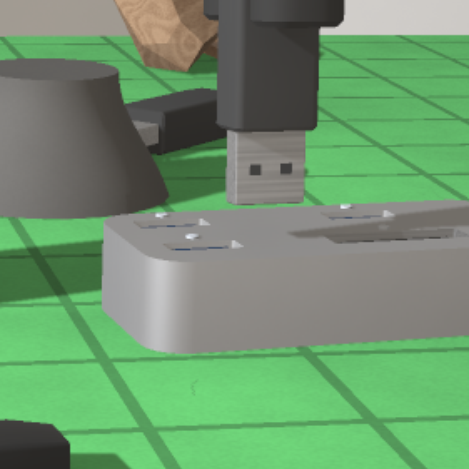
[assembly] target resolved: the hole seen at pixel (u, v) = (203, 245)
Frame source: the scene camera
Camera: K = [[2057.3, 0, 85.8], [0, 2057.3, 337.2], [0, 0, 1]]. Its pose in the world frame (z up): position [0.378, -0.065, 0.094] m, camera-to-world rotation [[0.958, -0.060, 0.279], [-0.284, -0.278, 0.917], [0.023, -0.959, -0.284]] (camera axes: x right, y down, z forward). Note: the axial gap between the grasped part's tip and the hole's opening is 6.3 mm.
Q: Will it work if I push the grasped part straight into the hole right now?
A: Not yet. Tilt the grasped part's tail end 5 deg nearer to the camera, pivoting on its bottom. Shift the grasped part 10 mm to the left and 5 mm nearer to the camera. Then guide it straight in.
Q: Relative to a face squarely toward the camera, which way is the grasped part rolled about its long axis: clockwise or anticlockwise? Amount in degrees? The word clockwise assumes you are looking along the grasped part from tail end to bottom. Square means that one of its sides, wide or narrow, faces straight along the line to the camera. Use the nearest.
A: 22 deg anticlockwise
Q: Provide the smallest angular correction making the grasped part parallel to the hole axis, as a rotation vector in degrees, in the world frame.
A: [5, 0, 0]
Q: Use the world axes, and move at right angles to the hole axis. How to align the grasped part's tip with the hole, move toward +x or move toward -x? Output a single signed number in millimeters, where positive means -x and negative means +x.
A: 11
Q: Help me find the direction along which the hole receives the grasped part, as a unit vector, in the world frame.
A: [0.00, 0.00, -1.00]
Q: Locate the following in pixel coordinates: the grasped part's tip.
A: [264, 202]
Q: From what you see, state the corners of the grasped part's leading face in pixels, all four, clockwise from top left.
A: [225, 202], [294, 199], [304, 203], [235, 205]
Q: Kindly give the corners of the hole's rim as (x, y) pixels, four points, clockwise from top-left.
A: [161, 243], [233, 240], [244, 247], [171, 250]
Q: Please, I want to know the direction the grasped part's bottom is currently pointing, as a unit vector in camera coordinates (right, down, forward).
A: [0.00, 0.98, 0.20]
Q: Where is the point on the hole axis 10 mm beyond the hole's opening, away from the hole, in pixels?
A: [205, 184]
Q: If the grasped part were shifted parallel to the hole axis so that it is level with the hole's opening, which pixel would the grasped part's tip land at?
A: [263, 240]
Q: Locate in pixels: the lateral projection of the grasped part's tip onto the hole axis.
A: [204, 207]
